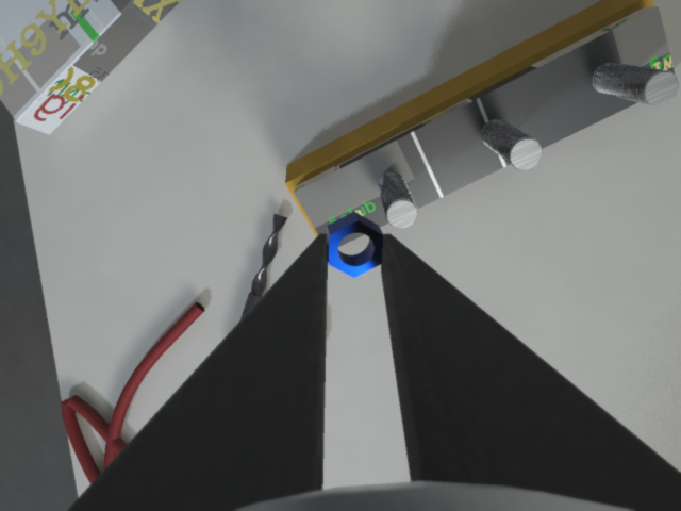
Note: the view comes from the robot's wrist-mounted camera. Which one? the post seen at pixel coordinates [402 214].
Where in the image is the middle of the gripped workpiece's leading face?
[352, 239]
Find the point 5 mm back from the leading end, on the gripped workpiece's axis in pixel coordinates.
[354, 245]
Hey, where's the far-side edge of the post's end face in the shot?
[404, 228]
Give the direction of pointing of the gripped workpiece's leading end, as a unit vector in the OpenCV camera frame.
[-0.12, -0.40, 0.91]
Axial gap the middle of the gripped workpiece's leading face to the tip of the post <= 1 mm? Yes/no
Yes
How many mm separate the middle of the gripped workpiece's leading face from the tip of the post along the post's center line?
1.0 mm
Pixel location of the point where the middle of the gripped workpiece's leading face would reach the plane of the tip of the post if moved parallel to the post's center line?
[352, 237]
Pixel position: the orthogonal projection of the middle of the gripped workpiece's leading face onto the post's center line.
[402, 215]
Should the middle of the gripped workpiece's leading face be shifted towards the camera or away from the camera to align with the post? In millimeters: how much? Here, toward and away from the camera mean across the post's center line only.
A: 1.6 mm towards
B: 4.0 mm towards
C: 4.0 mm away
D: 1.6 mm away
B
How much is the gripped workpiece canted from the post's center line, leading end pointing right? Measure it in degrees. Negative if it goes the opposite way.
-5.7
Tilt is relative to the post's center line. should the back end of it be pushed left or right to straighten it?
left
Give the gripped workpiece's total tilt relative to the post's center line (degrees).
5.9
